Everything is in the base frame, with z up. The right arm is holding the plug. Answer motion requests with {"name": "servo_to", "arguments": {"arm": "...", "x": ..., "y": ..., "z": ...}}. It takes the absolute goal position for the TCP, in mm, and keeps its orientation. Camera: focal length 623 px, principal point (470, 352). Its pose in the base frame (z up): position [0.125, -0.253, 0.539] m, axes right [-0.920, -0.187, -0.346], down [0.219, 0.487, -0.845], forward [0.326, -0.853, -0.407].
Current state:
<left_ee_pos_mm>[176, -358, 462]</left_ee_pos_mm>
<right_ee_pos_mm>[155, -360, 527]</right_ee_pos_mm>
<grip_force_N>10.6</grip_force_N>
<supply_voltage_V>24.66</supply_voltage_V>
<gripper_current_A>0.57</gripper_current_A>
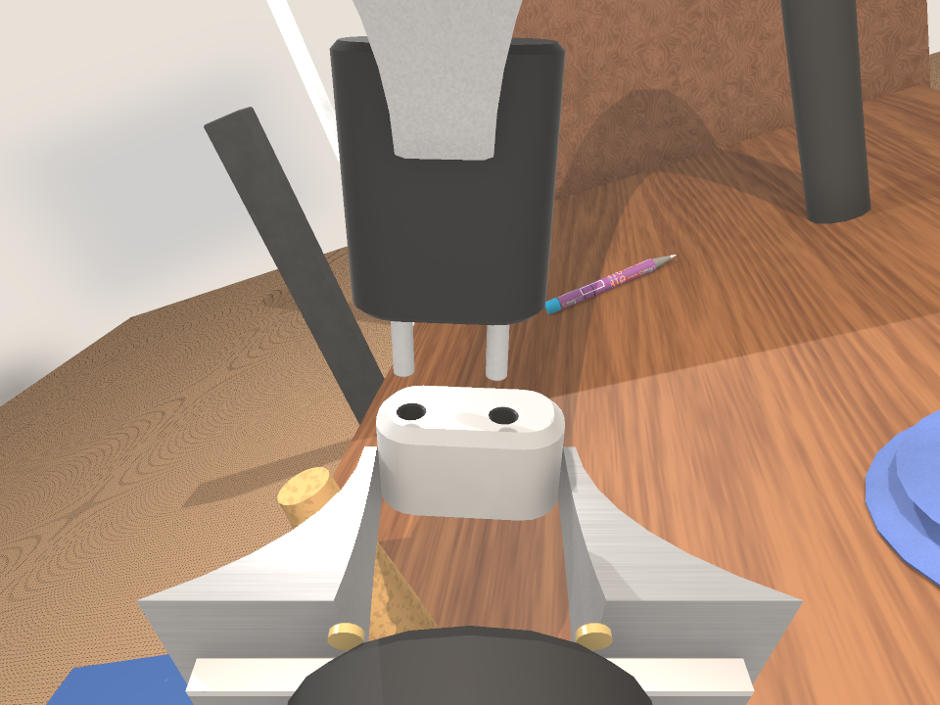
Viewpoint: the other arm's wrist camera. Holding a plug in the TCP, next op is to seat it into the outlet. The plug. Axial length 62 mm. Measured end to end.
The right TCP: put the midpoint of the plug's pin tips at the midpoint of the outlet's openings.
{"name": "servo_to", "arguments": {"arm": "right", "x": 155, "y": -356, "z": 520}}
